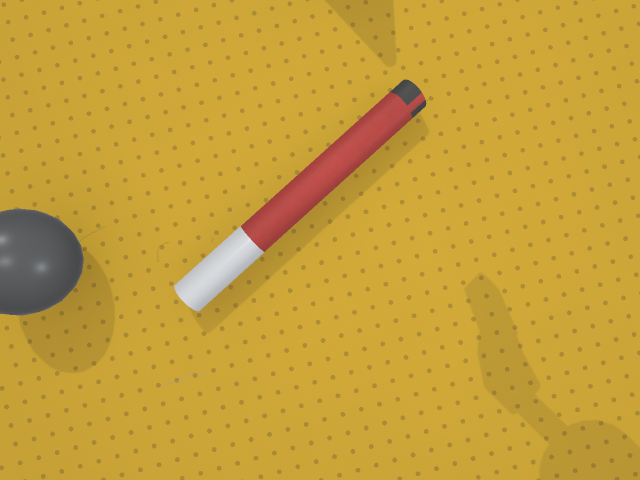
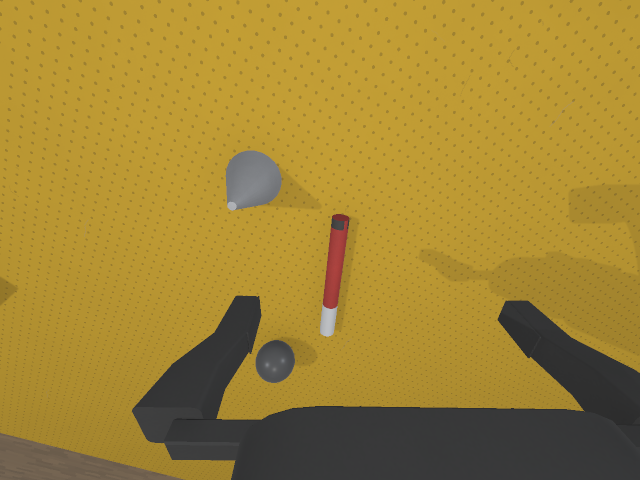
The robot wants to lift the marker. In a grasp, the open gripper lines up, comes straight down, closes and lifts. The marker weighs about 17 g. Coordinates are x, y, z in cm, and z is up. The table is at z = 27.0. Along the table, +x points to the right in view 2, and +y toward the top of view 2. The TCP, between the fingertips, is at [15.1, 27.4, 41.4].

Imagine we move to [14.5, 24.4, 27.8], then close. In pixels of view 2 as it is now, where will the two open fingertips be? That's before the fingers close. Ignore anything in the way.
[286, 230] and [396, 232]

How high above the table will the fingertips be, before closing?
0.8 cm

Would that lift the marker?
Yes
